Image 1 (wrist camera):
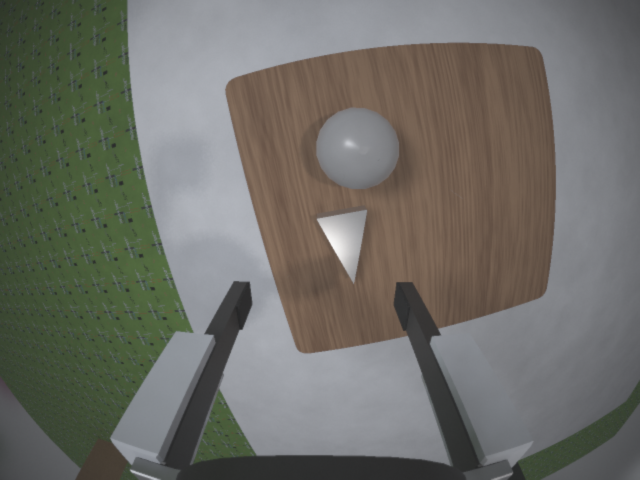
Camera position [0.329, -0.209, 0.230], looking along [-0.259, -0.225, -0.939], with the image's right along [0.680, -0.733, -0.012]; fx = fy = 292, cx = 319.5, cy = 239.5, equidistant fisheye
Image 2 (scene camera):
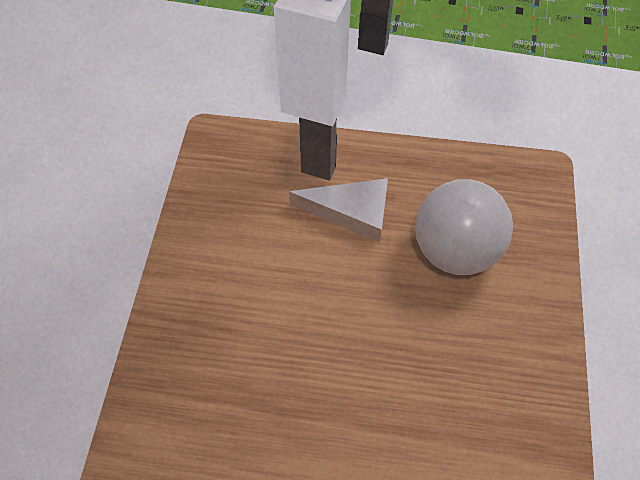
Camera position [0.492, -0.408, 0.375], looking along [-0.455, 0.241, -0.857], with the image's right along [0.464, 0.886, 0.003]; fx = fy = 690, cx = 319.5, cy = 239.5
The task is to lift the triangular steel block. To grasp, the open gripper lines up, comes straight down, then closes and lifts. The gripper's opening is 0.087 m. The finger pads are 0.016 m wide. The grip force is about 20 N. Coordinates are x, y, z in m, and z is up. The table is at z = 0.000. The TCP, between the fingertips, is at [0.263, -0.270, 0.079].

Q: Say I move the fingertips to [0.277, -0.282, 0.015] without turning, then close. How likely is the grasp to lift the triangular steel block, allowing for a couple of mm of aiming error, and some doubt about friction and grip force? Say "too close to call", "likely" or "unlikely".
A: too close to call
